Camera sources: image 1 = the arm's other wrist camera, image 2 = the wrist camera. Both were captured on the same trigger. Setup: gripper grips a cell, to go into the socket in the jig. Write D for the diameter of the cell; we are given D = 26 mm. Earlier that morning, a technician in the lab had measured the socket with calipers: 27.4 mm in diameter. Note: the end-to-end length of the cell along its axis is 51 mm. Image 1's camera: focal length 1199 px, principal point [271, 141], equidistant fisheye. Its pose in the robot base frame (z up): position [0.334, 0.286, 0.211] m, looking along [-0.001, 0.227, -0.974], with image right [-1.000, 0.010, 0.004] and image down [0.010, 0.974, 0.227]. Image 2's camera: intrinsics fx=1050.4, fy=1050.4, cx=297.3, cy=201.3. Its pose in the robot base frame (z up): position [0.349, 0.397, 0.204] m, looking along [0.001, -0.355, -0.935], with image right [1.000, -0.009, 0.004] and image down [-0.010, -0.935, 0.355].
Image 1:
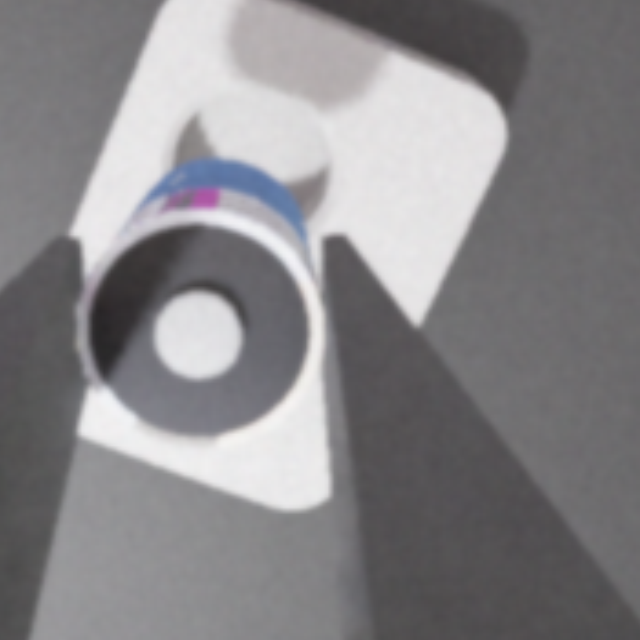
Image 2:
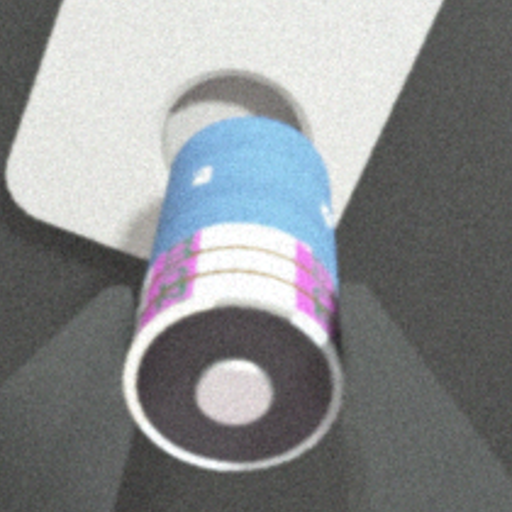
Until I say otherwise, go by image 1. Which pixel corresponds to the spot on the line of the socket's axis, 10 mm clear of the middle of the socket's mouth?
[251, 185]
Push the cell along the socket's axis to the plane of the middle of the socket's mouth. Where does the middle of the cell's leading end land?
[225, 188]
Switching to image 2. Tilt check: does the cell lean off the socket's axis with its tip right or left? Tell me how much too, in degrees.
left, 1°
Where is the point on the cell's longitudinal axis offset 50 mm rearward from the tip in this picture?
[234, 388]
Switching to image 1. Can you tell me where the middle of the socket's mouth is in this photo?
[252, 169]
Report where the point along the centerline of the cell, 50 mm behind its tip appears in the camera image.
[198, 332]
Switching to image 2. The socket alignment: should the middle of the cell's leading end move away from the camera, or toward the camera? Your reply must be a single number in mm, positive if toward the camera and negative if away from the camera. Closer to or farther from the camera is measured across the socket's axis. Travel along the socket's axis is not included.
-4.0
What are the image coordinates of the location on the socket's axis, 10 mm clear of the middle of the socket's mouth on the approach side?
[228, 166]
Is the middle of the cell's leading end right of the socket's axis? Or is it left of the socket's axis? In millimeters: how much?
right, 4.0 mm
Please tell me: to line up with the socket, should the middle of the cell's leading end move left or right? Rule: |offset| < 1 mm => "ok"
left
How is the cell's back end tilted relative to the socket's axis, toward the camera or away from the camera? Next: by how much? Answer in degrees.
away, 8°
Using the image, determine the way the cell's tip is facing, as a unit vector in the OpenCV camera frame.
[0.00, -0.48, 0.88]
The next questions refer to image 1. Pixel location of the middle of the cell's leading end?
[218, 245]
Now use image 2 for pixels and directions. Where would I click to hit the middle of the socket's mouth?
[231, 149]
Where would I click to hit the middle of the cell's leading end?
[249, 190]
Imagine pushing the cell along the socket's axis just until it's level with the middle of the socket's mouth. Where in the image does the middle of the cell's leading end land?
[255, 132]
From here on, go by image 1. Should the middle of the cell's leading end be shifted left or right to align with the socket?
right
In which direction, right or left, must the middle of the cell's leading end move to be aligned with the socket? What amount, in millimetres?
right, 4.2 mm
